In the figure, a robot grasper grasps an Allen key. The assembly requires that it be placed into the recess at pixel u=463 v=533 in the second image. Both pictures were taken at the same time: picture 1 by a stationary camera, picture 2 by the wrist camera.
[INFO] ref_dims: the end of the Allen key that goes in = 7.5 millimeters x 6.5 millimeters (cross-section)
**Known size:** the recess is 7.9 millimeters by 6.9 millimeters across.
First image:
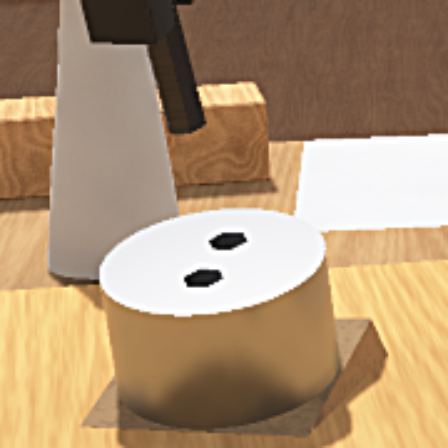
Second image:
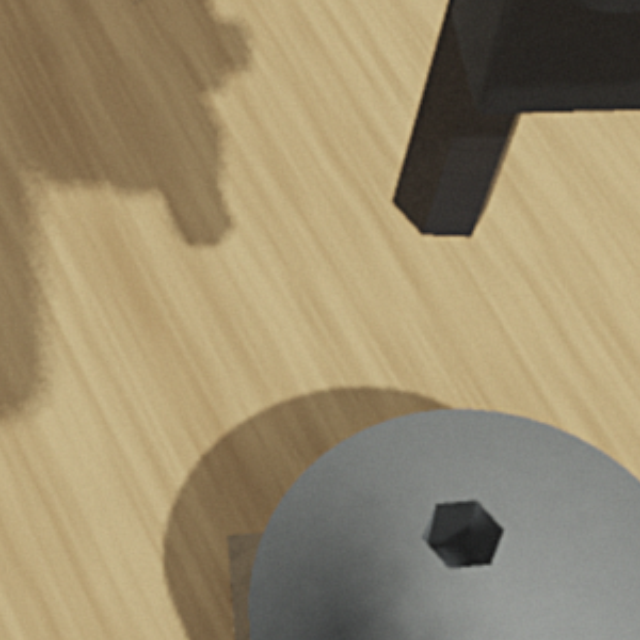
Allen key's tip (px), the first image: x=187, y=127
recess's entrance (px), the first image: x=203, y=278
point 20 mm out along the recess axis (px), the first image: x=188, y=180
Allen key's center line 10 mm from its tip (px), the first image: x=174, y=75
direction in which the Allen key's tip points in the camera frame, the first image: [0.20, 0.91, 0.35]
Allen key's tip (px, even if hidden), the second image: x=438, y=208
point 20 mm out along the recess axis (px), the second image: x=496, y=413
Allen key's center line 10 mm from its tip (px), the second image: x=471, y=108
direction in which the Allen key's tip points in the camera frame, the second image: [-0.19, 0.61, 0.77]
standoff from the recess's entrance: 34.8 mm
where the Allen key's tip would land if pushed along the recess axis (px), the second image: x=396, y=456
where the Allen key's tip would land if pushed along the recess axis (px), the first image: x=213, y=302

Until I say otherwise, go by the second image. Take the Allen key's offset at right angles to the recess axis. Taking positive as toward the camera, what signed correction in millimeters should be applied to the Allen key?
+6.7 mm

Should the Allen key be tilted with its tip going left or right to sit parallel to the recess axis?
right

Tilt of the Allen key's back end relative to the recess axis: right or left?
right

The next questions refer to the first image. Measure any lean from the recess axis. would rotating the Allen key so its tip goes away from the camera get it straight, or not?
yes

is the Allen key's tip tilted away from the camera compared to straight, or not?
no

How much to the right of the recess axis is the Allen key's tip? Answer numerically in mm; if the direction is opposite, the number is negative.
+1.2
